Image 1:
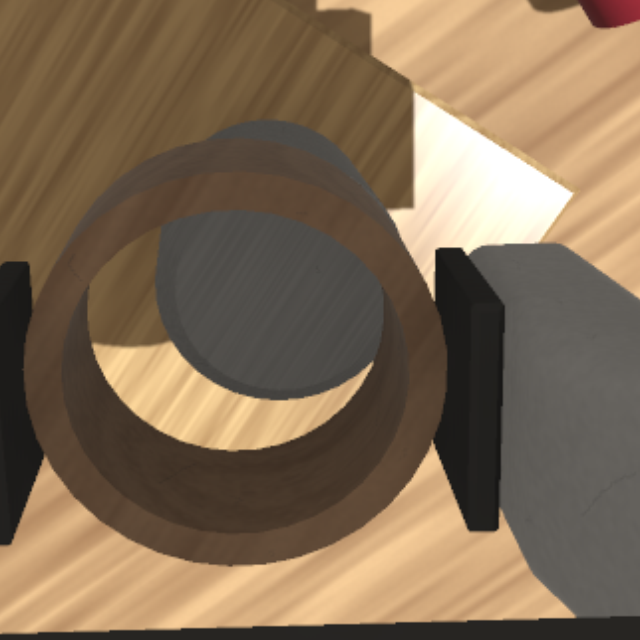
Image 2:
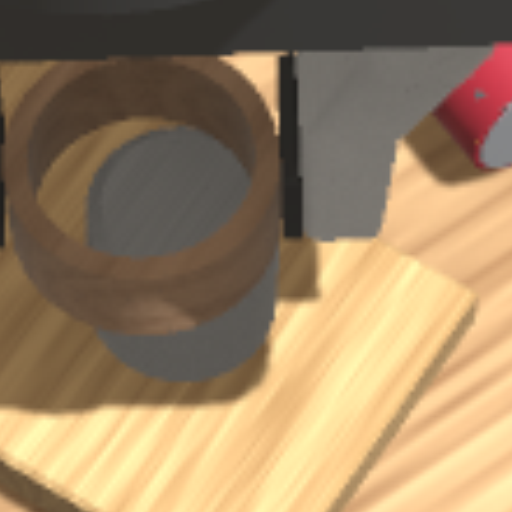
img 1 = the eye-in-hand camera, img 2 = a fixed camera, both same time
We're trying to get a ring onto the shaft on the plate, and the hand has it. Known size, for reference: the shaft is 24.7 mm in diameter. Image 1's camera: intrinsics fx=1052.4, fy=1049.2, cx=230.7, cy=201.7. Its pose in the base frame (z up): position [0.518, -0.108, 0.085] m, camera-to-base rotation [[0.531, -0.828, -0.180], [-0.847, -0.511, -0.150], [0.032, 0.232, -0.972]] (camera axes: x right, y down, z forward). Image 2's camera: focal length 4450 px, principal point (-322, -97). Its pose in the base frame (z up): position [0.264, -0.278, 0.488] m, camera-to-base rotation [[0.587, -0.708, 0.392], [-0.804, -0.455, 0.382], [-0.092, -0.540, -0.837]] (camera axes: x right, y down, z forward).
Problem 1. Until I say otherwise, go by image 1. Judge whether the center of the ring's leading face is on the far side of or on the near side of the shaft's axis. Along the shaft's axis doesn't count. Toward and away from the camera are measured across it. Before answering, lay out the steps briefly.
Image 1: leading end at (235, 315), shaft at (283, 289)
Image 2: leading end at (145, 215), shaft at (182, 203)
Let g be the gap along the axis, d the offset away from image 1's camera, and s the offset to the right in image 1
s ≈ -5.0 mm
In image 1 it looks 1.2 mm out along the axis: 0.32 g + 0.94 d + 0.07 s = 1.2
In image 2 it looks -1.6 mm out along the axis: 0.48 g - 0.86 d + 0.15 s = -1.6
Solving: g = 0.7 mm, d = 1.4 mm
So: far side
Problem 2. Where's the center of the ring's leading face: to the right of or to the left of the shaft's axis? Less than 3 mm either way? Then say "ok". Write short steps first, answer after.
Leading end at (235, 315), shaft at (283, 289)
Gap along the axis ≈ 0.8 mm
Pushed straight on, it lands at (235, 312)
Its miss has a component of 51.9 px left
Scale that way ≈ 10.47 px/mm
Offset = 51.9 / 10.47 = 5.0 mm
So: left
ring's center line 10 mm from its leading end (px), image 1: (235, 354)
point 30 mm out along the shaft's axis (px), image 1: (319, 427)
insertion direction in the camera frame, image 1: [-0.03, -0.23, 0.97]
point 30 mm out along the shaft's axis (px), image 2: (183, 83)
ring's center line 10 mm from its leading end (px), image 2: (142, 176)
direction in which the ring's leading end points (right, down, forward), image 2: [0.13, 0.54, 0.83]
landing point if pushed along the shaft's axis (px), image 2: (145, 218)
